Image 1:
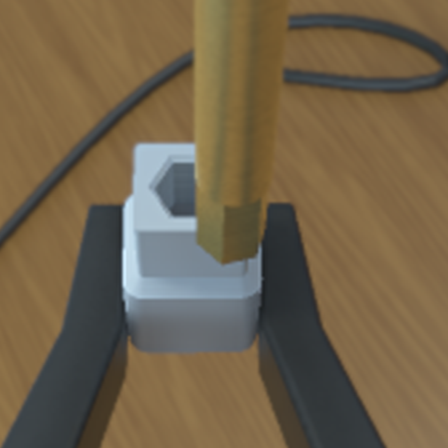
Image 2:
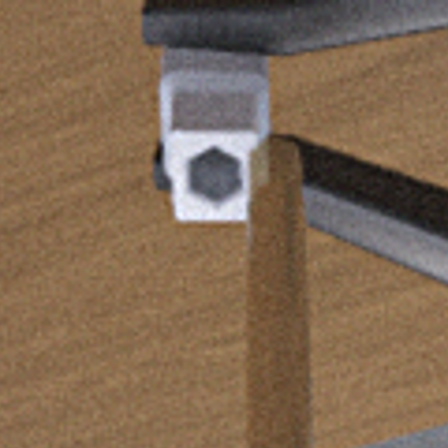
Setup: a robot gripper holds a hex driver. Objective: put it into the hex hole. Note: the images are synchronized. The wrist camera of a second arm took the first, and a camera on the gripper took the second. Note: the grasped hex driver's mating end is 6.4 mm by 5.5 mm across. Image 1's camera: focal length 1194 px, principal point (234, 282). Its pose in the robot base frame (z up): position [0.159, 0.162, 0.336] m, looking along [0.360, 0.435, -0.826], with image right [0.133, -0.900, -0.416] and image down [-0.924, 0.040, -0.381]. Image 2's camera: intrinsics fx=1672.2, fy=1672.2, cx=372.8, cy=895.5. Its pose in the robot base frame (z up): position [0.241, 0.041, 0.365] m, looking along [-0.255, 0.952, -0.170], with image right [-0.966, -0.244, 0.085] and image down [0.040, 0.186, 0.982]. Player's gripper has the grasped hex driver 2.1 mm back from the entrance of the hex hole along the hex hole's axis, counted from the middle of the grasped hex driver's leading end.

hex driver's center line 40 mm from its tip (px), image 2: (278, 379)
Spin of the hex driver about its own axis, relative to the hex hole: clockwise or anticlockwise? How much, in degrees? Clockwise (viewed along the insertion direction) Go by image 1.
anticlockwise, 14°
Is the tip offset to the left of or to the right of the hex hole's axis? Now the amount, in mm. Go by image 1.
right, 4 mm
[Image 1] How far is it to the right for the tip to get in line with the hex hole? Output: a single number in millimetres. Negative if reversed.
-4
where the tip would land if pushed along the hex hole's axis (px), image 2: (274, 148)
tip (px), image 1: (230, 237)
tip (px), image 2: (275, 159)
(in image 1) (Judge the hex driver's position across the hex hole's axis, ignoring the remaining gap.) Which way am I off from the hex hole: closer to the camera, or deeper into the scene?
Closer to the camera.
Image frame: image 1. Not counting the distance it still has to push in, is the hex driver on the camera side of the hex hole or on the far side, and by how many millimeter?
On the camera side, 7 mm.
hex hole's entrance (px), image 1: (191, 186)
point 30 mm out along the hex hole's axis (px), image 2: (211, 334)
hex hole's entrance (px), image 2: (214, 176)
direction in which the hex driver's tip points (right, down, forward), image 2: [-0.04, -0.81, 0.59]
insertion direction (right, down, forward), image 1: [-0.03, 0.49, 0.87]
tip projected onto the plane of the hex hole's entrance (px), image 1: (230, 249)
